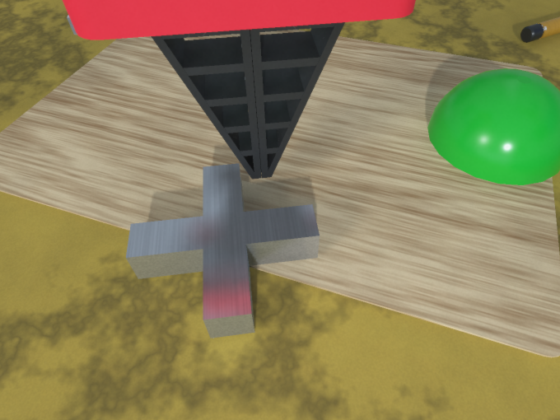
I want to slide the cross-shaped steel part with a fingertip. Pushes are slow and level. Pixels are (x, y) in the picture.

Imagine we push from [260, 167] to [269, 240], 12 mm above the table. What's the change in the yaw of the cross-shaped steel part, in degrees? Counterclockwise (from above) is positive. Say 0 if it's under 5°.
-23
